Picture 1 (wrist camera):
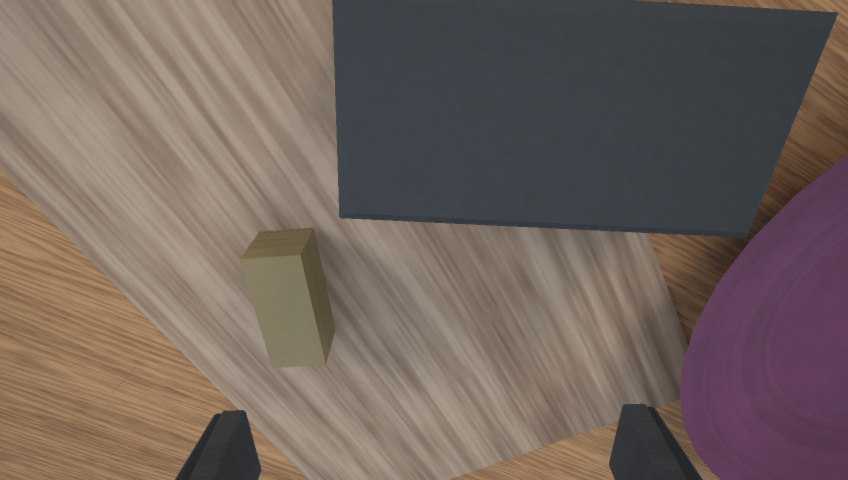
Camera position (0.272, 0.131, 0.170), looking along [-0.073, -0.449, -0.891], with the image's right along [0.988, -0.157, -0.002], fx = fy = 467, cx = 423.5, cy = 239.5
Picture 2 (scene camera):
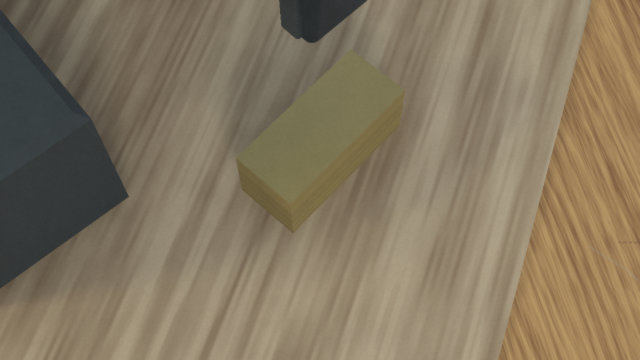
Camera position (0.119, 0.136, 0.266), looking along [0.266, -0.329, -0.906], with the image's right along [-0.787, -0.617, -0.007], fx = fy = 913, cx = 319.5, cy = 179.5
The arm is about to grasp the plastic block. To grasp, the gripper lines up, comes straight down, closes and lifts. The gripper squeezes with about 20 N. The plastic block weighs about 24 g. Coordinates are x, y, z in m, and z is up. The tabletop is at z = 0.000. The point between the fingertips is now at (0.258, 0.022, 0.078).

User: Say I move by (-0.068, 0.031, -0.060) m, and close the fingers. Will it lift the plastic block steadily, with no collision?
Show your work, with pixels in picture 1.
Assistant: Open fingertips: (108, 271) and (376, 265)
Their height above the table: 0.018 m
Way in: clear.
The fingers overlap it by 0.005 m from their tips.
Width at the pads: 0.026 m
Once gripped, the pads press on it head-on.
Weight: about 24 g
Center of mass: (292, 298), 0.018 m horizontally from the middle of where it's gripped
The pads can hold that.
Answer: Yes
